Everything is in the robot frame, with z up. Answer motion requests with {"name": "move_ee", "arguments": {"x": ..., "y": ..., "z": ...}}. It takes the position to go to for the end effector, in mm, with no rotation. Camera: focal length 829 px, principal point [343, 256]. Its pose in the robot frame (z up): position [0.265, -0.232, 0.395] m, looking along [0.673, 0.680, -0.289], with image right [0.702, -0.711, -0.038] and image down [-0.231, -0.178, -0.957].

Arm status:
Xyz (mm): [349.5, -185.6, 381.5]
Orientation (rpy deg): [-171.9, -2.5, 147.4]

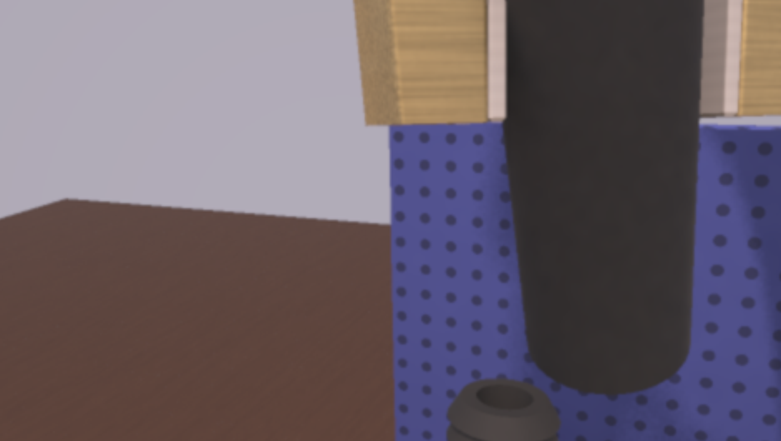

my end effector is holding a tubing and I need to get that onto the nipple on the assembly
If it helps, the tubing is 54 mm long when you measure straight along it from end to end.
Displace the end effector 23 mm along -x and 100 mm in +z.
{"name": "move_ee", "arguments": {"x": 326.5, "y": -185.6, "z": 481.5}}

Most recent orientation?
[-171.9, -2.5, 147.4]
